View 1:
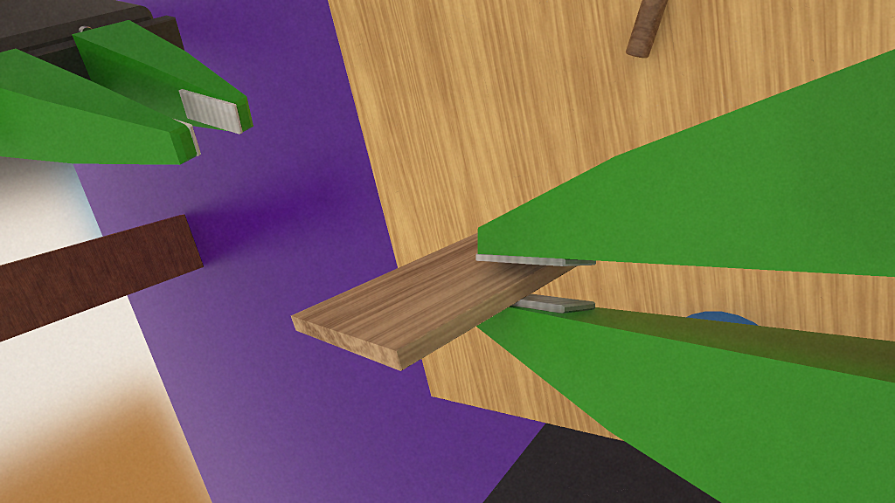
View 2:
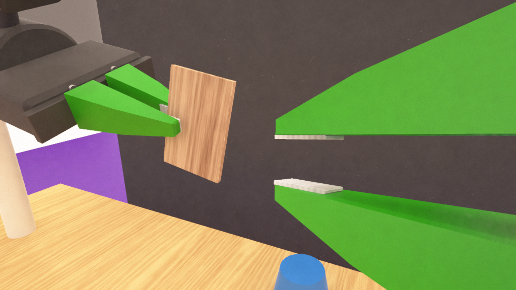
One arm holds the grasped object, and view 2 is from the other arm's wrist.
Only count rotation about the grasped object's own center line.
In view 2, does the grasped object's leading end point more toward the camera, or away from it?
Toward
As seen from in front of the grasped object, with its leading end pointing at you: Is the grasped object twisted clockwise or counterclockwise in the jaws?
Clockwise
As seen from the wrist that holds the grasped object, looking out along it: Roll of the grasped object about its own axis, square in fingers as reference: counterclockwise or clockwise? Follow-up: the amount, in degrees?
Counterclockwise, 19 degrees
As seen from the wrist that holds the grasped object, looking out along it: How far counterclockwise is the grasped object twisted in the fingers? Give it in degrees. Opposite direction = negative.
19
